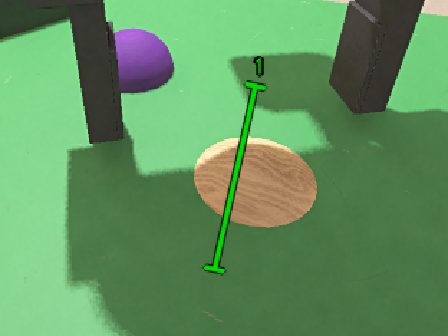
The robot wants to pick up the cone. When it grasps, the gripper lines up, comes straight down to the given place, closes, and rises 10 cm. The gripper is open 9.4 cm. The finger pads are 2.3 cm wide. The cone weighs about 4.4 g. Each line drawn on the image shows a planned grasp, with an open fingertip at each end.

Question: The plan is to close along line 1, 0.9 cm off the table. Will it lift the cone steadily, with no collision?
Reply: No
